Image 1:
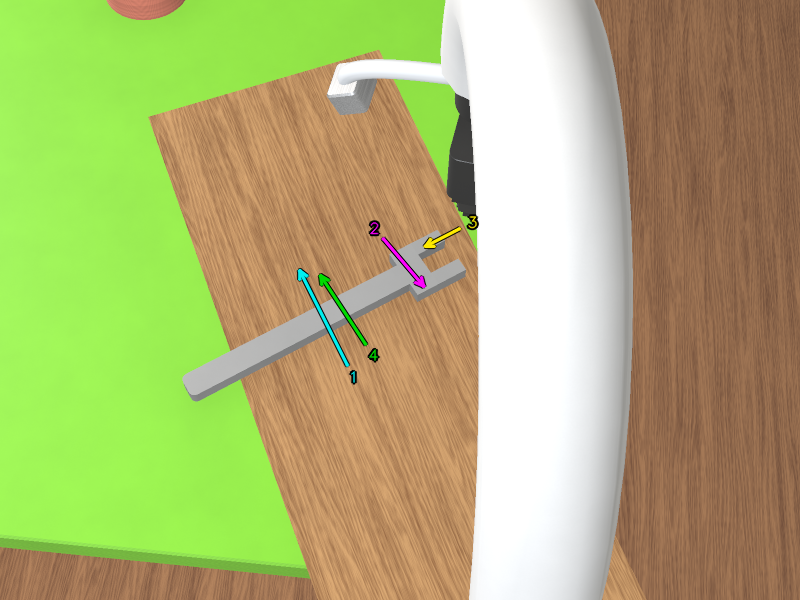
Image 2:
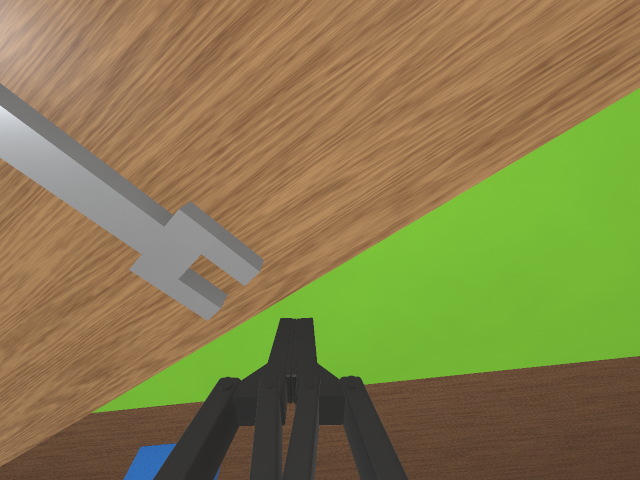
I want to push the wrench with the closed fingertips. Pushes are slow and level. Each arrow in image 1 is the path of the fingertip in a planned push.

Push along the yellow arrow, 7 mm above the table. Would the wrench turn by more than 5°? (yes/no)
no
